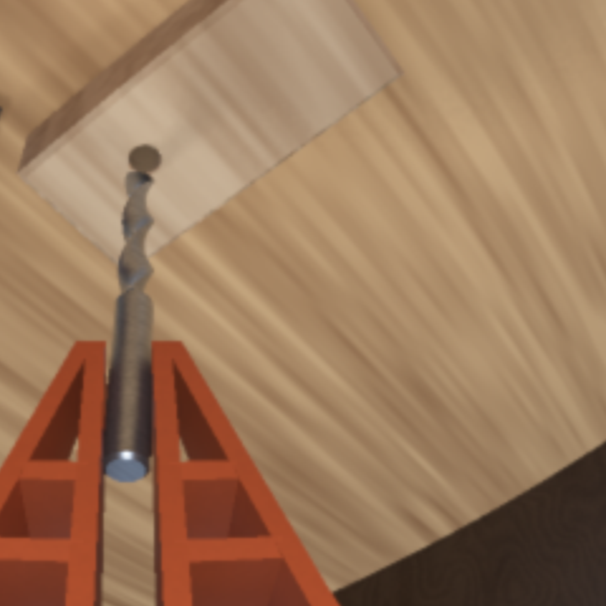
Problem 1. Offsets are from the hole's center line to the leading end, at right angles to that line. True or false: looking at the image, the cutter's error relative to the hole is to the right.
False
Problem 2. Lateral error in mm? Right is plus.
-0.8 mm
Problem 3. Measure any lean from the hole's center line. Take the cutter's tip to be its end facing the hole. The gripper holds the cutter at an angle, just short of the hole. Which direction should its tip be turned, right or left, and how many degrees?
Left, 2 degrees
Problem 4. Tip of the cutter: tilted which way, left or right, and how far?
2° to the right
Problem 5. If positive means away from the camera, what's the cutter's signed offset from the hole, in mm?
+2.2 mm
